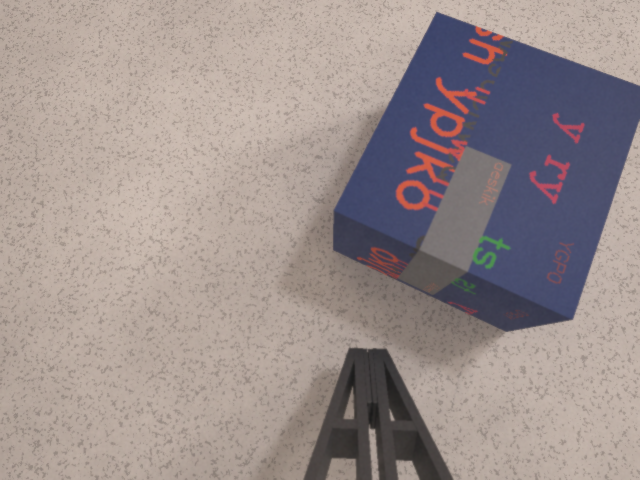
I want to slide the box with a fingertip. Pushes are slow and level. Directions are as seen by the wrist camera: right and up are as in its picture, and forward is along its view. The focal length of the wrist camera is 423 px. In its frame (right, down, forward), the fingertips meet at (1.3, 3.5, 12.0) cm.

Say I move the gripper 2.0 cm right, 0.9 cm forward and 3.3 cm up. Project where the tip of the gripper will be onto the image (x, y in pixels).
(428, 246)

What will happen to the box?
It slides along with almost no turn.
